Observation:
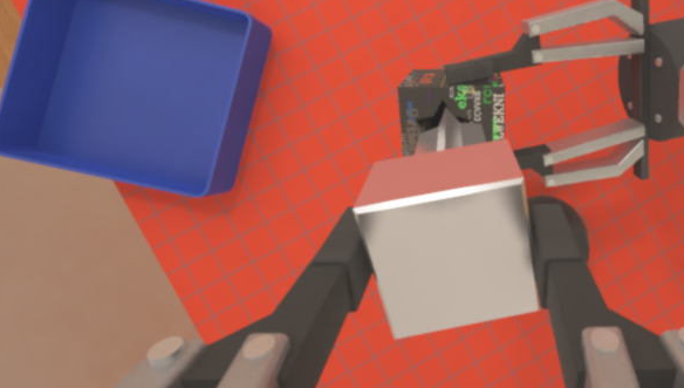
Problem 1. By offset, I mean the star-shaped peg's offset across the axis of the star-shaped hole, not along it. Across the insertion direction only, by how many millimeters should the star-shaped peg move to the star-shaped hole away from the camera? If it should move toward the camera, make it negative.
+3.2 mm
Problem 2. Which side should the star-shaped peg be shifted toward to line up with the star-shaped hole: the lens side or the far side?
the far side
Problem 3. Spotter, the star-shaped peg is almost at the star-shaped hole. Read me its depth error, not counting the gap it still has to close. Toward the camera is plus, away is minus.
+3.2 mm
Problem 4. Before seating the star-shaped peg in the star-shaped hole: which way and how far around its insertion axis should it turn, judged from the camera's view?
clockwise 9°
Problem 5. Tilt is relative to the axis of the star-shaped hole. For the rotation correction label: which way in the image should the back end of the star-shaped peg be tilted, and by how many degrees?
Left, 3°
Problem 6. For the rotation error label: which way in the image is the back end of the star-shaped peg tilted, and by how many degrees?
Right, 3°
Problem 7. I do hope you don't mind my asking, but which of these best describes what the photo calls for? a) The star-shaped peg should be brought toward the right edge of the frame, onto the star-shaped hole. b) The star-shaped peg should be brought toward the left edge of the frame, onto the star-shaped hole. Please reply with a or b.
b
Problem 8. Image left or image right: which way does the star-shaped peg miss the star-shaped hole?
Image right
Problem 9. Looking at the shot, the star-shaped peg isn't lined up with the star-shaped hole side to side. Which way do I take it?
Left
